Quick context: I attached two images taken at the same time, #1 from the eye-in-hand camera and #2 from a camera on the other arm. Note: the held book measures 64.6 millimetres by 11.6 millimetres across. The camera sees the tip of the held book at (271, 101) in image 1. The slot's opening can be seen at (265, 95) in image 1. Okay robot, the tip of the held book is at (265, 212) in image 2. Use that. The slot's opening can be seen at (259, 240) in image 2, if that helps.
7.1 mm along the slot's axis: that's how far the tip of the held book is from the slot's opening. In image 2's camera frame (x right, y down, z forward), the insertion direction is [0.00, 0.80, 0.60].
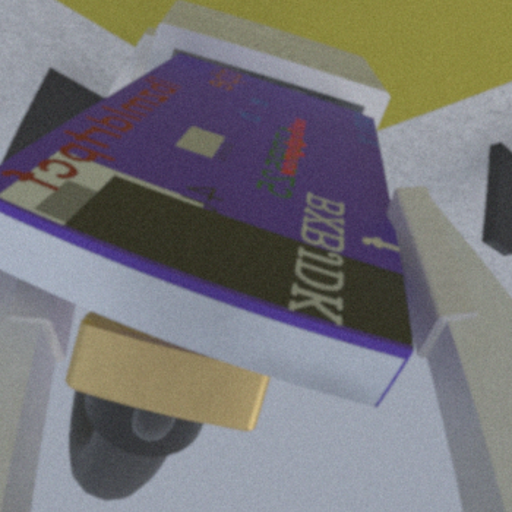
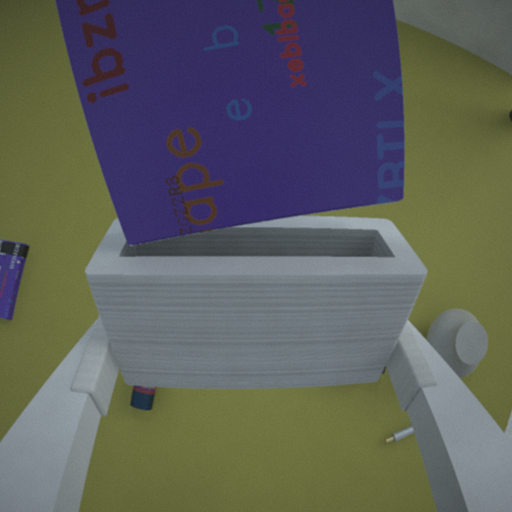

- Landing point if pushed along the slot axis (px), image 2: (263, 238)
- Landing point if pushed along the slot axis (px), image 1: (270, 93)

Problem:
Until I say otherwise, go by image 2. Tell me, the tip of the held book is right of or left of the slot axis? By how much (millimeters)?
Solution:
1 mm right
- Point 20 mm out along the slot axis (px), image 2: (263, 161)
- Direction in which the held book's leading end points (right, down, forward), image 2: [0.18, 0.82, 0.54]

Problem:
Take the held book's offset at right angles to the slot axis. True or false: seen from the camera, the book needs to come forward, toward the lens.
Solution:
True

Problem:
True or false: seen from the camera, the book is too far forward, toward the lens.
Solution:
False

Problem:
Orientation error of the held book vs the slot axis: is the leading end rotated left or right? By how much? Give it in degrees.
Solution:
11° right
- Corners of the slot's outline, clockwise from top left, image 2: (132, 228), (377, 229), (395, 257), (118, 256)

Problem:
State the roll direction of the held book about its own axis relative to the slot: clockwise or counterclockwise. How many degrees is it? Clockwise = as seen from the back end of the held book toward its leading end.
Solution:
2° counterclockwise

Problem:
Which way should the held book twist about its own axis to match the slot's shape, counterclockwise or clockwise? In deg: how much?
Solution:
2° clockwise
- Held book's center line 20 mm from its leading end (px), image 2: (251, 128)
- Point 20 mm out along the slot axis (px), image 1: (267, 119)

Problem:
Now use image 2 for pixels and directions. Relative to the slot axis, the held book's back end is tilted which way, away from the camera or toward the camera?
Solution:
Away

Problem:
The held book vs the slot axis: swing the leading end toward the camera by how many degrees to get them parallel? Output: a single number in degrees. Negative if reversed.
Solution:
-2

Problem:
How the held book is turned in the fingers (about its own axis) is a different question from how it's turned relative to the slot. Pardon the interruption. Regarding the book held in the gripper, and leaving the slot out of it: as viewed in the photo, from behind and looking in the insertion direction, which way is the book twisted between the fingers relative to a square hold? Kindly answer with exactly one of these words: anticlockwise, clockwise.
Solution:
clockwise
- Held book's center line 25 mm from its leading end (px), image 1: (260, 123)

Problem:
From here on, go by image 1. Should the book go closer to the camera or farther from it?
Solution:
Farther

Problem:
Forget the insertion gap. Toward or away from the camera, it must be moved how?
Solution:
Away from the camera

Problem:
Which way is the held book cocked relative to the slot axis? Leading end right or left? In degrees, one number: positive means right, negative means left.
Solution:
8

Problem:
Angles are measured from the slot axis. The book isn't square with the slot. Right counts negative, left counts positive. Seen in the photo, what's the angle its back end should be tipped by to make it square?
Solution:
-8°

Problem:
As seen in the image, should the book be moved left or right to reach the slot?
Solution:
Left

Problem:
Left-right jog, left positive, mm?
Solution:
1 mm
